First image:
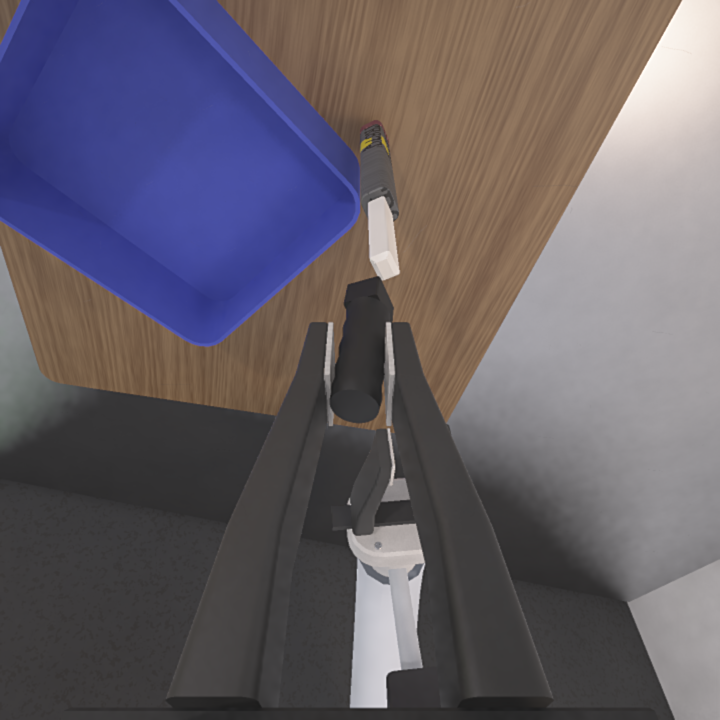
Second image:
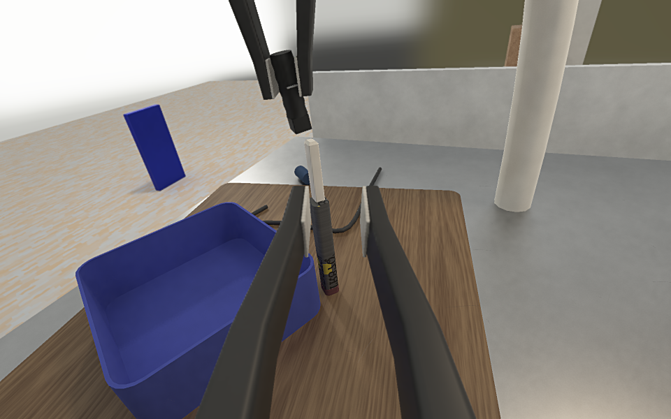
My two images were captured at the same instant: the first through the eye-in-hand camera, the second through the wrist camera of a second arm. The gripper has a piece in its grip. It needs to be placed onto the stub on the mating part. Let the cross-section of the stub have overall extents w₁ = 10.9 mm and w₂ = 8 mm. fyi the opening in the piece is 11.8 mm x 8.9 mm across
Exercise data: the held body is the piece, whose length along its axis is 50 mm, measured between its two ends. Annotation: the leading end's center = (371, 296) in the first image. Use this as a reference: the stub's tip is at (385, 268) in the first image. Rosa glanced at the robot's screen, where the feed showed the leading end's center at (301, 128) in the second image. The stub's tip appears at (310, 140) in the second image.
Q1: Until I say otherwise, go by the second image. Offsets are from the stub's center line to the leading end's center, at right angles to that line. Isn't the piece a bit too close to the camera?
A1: Yes
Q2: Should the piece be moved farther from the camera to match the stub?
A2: Yes
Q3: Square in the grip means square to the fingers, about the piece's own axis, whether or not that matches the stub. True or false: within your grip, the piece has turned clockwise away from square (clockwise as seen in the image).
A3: False
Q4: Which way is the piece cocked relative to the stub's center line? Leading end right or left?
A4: Right
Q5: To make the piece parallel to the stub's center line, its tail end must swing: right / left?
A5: Right
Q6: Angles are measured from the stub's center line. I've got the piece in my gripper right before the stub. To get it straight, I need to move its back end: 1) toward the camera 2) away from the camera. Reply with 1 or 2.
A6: 2
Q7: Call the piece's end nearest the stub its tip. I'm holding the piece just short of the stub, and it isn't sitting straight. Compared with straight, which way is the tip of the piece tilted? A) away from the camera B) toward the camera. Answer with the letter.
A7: A
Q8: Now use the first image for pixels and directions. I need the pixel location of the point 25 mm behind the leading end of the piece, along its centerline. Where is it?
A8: (363, 344)
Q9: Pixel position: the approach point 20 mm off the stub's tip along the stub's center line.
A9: (387, 300)
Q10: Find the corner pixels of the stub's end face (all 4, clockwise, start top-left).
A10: (373, 262), (387, 256), (396, 275), (382, 280)
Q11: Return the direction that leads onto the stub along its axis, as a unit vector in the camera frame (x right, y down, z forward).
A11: [0.00, -0.67, 0.74]
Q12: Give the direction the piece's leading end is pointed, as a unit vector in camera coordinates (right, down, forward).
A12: [0.11, -0.71, 0.70]
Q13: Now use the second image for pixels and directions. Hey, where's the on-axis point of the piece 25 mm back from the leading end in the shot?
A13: (291, 93)
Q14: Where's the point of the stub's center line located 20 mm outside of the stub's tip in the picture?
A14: (307, 113)
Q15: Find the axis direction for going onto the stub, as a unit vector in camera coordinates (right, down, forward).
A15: [0.08, 0.85, 0.53]
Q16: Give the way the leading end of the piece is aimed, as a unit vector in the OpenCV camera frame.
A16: [0.19, 0.80, 0.56]
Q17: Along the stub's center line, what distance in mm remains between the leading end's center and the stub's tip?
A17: 10.6 mm
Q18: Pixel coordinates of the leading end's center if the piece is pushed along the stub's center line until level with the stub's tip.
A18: (303, 143)
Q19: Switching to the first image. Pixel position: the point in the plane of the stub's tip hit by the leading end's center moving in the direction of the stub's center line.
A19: (370, 280)
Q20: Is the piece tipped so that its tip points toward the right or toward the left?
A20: Its tip points toward the right.
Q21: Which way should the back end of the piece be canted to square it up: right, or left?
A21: It should be canted right.
